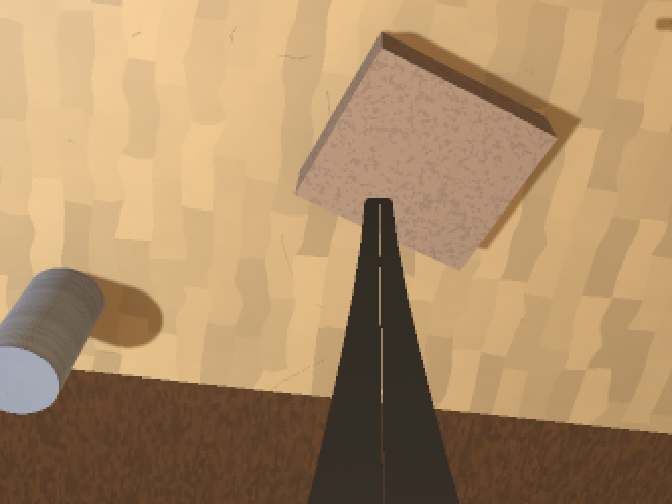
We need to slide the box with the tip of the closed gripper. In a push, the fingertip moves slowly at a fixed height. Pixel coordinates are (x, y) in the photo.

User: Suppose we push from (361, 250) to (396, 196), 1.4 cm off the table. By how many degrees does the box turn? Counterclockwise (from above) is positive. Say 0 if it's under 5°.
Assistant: 0
